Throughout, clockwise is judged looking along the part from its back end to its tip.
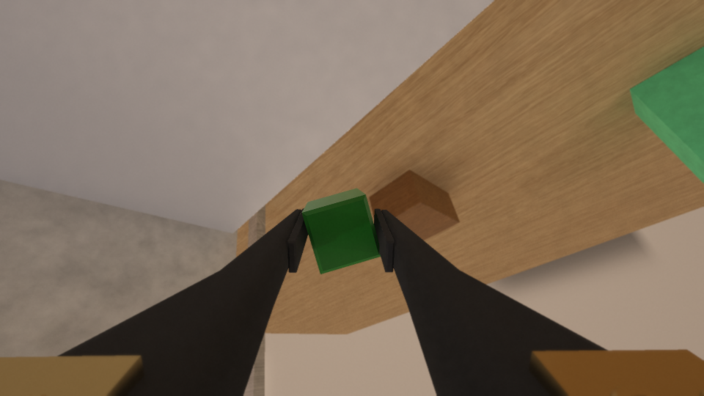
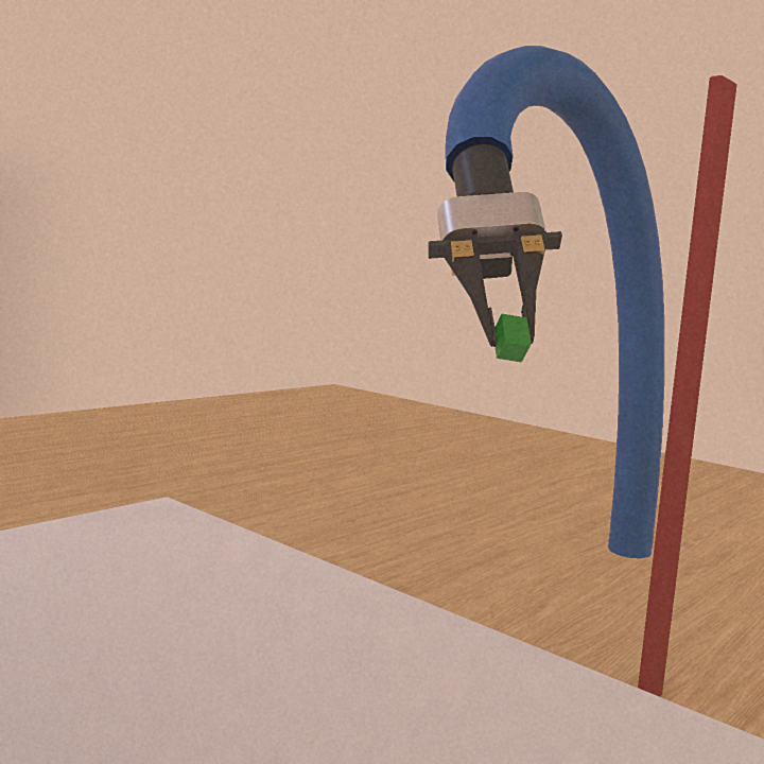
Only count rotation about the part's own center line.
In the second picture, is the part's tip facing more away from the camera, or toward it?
toward
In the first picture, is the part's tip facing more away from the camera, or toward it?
away
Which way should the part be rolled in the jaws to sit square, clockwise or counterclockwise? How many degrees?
clockwise, 16°
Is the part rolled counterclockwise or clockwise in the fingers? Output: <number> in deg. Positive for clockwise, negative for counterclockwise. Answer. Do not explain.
-16
